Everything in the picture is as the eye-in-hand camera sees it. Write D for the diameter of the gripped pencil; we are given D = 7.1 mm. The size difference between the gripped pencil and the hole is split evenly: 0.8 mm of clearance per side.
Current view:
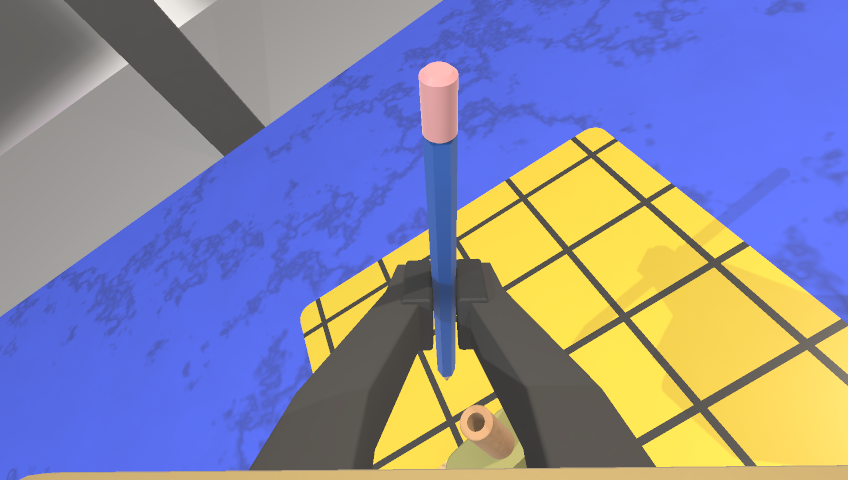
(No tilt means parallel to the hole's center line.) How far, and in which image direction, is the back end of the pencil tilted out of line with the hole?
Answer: 21° to the right
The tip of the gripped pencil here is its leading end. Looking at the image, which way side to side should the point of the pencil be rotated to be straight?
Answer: Right
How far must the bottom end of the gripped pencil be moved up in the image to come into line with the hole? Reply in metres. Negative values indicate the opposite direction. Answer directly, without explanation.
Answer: -0.008
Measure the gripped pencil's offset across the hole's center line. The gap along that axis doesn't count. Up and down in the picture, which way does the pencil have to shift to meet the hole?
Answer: Down
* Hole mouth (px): (475, 422)
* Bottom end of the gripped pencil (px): (446, 379)
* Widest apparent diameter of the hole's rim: 19 px
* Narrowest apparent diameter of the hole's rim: 17 px
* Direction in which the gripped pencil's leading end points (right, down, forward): [0.05, 0.60, 0.80]
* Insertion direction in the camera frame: [0.40, 0.56, 0.73]
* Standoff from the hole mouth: 0.035 m
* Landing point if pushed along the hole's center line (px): (473, 405)
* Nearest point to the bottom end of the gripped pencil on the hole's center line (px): (448, 397)
